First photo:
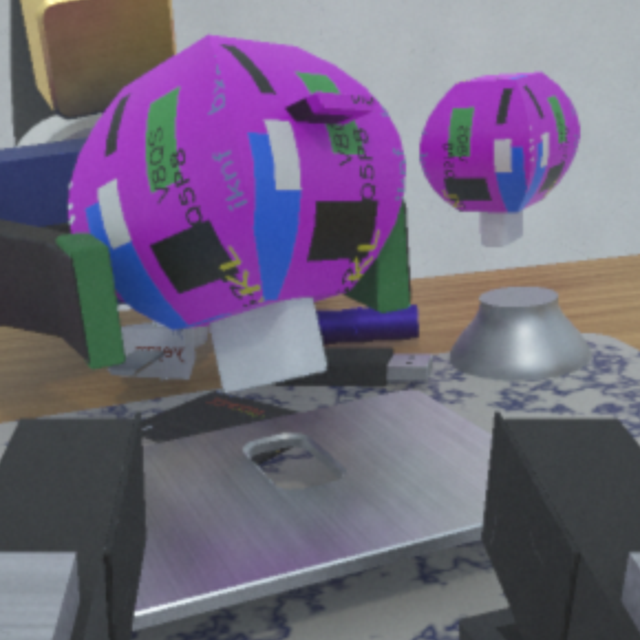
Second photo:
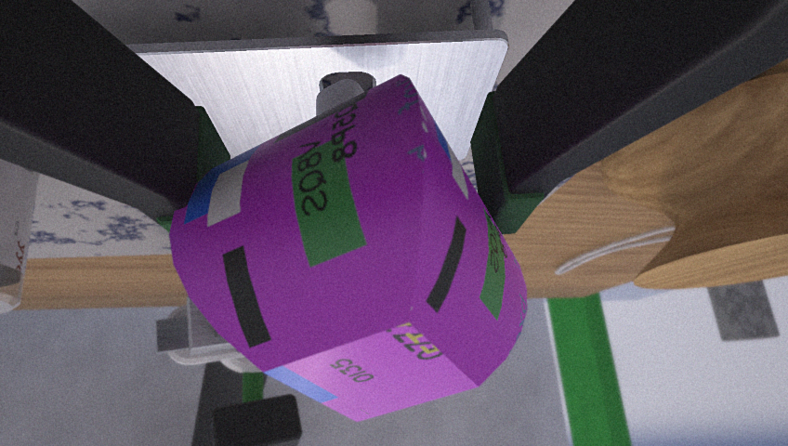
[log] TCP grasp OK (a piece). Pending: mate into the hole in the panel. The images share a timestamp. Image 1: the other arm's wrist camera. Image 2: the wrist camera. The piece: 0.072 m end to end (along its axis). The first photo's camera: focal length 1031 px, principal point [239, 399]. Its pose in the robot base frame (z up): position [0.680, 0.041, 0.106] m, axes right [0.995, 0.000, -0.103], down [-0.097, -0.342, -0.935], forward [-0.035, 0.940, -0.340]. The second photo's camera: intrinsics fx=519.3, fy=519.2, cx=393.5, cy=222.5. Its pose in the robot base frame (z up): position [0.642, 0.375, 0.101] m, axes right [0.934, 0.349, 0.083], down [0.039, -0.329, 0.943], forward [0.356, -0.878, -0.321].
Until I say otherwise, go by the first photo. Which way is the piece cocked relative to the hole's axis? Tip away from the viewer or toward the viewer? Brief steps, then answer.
If it were straight, the piece would be seen about 71° from end-on
It's seen about 91° from end-on
Its rear end leans 91 - 71 = 20° away from the viewer, so its tip points toward the viewer
Answer: Toward

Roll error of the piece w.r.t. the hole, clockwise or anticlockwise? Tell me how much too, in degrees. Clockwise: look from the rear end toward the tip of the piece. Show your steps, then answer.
Across its tip, its midline runs from [256, 385] to [292, 378]
Matched to the hole, that would run from [250, 386] to [298, 376]
So it's rolled about 28° anticlockwise
Answer: Anticlockwise, 28°

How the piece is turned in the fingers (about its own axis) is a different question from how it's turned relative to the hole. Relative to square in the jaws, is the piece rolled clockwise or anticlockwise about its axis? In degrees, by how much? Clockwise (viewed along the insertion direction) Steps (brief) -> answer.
Across its tip, its midline runs from [256, 385] to [292, 378]
Square in the fingers, that would run from [250, 386] to [298, 376]
So it's rolled about 28° anticlockwise
Answer: Anticlockwise, 28°

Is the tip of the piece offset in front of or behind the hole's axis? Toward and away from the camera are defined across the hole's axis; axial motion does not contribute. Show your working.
The first photo: tip at [274, 381], hole at [292, 459]
The second photo: tip at [357, 118], hole at [349, 102]
Let g be the gap along the axis, d the offset away from the first photo's camera, and s the offset to the right in the first photo
s ≈ -2.3 mm
In the first photo it looks 17.7 mm out along the axis: 0.92 g + 0.4 d = 17.7
In the second photo it looks 4.3 mm out along the axis: 0.85 g - 0.51 d + 0.17 s = 4.3
Solving: g = 13.5 mm, d = 13.3 mm
Answer: Behind

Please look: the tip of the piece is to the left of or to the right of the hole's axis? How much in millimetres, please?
Left, 2.3 mm
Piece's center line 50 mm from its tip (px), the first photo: [229, 164]
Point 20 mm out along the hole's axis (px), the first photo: [284, 372]
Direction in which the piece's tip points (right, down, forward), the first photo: [0.20, 0.98, -0.01]
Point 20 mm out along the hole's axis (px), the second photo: [353, 163]
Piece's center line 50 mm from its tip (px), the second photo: [370, 274]
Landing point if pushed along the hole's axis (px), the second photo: [354, 75]
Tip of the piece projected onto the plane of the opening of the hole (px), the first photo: [279, 437]
